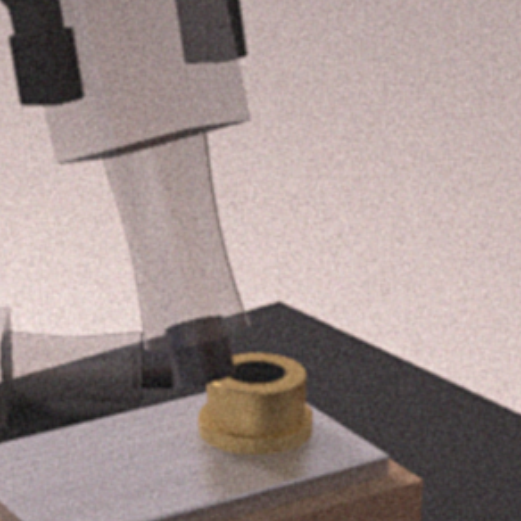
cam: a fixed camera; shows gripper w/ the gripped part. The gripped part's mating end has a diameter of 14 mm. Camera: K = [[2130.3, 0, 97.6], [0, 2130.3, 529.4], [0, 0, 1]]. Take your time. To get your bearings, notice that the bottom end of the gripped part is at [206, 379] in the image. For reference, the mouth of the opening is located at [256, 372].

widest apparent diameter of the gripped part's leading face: 57 px
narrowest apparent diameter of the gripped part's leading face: 10 px
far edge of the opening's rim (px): [256, 360]
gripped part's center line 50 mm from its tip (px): [158, 165]
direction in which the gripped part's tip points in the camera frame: [0.23, 0.95, 0.23]
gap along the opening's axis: 1.02 cm
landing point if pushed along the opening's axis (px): [206, 419]
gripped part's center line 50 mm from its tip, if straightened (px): [206, 170]

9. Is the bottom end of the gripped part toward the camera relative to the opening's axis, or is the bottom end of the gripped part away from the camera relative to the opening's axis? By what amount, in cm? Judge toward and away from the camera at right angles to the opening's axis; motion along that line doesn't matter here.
toward, 2.76 cm

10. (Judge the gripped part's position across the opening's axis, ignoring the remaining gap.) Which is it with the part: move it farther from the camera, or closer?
Move it farther from the camera, 27.6 mm.

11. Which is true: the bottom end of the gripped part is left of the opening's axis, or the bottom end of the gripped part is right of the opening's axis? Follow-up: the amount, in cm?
left, 1.17 cm

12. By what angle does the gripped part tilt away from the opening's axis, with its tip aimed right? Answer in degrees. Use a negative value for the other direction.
13

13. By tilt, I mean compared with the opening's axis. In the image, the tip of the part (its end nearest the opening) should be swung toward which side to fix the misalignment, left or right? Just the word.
left

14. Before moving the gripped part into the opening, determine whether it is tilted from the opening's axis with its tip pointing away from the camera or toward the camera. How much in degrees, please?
toward, 13°
